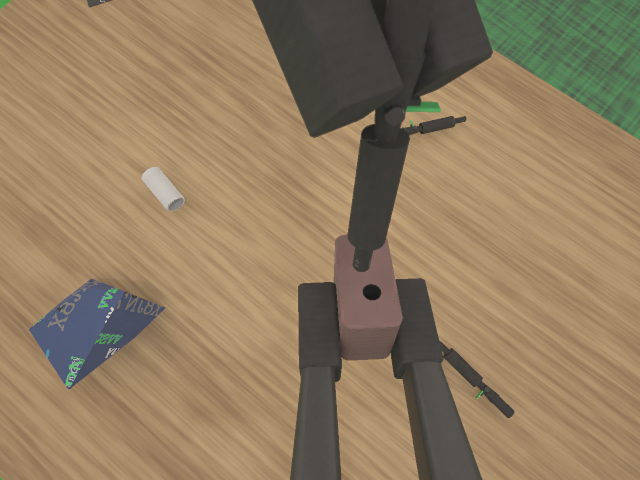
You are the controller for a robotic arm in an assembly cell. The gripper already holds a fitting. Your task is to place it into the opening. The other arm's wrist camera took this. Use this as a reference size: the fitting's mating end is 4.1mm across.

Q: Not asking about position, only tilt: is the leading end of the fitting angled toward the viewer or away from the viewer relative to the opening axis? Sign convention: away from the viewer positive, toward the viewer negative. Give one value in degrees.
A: -7
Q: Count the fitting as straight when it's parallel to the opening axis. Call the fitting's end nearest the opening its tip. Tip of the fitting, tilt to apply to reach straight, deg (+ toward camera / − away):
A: -7°
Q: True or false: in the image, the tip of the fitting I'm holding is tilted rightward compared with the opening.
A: False
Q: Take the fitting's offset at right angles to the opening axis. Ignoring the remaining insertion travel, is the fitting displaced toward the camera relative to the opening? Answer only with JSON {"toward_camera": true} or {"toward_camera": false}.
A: {"toward_camera": false}
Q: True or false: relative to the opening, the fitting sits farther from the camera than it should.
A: True
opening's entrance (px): [371, 292]
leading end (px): [361, 265]
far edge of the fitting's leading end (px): [362, 259]
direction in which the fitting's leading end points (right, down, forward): [-0.05, 0.69, 0.72]
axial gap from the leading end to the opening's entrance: 7.9 mm
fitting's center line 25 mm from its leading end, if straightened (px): [371, 190]
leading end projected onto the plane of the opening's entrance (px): [358, 283]
